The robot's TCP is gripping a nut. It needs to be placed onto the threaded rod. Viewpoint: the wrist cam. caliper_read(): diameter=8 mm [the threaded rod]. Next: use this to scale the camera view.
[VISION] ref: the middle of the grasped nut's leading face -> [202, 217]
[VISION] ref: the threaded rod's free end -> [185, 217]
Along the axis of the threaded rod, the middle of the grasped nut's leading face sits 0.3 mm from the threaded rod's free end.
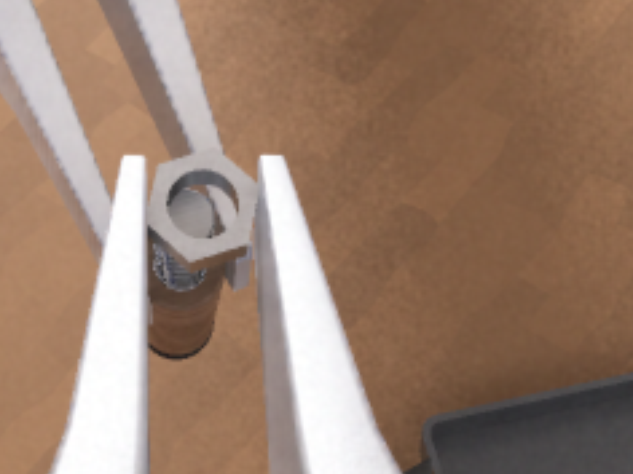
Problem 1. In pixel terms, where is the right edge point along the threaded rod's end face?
[215, 217]
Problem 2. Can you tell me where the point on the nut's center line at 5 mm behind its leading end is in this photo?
[202, 207]
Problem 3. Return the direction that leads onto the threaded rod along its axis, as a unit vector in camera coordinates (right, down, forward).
[0.01, 0.33, 0.94]
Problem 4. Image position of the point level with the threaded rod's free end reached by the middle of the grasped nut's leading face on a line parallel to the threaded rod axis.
[202, 218]
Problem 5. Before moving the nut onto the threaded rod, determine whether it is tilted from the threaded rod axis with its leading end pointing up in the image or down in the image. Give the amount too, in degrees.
0.0°
